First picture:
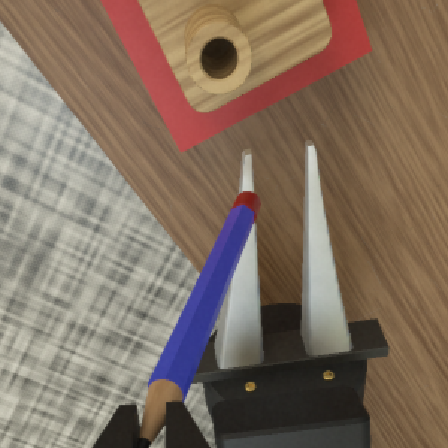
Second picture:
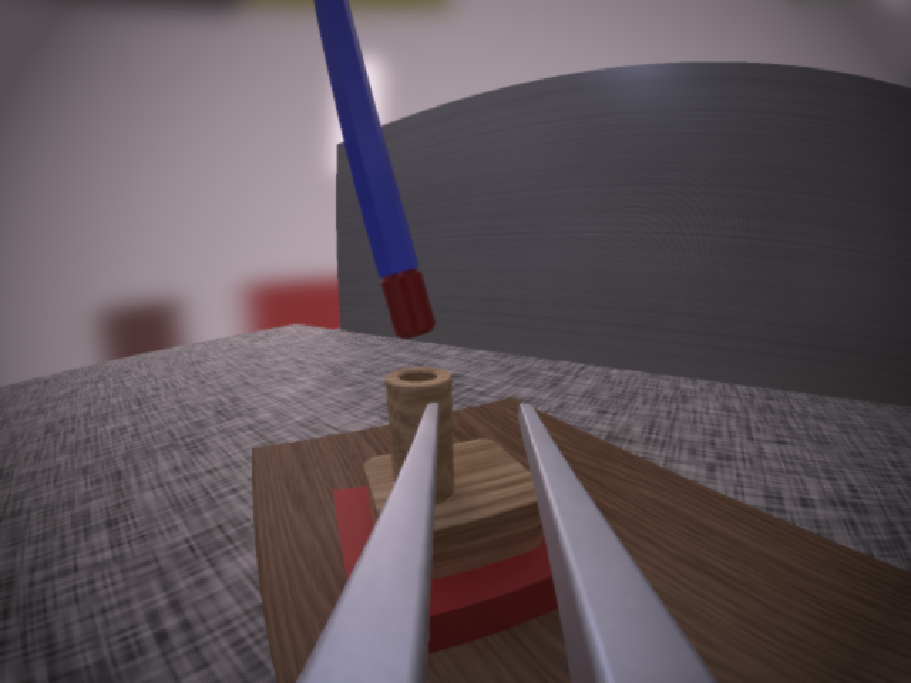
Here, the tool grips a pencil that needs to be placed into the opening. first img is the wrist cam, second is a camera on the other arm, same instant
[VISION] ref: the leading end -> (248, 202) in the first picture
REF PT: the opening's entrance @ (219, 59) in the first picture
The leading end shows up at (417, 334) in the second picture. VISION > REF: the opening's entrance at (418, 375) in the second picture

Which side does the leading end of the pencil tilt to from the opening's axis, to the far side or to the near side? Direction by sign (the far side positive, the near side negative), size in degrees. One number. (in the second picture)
-3
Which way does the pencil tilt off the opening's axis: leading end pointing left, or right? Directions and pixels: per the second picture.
right
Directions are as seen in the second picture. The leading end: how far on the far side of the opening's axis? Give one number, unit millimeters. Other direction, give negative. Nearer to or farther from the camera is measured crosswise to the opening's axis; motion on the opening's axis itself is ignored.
-39.6
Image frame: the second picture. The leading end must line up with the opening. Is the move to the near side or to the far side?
far side
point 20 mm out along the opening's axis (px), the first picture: (223, 72)
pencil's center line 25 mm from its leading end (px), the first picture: (235, 233)
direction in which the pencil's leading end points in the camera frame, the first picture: [0.20, -0.58, 0.79]
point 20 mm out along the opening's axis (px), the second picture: (415, 311)
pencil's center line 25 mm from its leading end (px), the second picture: (383, 212)
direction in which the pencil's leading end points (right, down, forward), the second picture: [0.26, 0.95, 0.17]
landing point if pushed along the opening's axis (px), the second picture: (421, 428)
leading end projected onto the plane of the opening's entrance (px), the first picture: (243, 181)
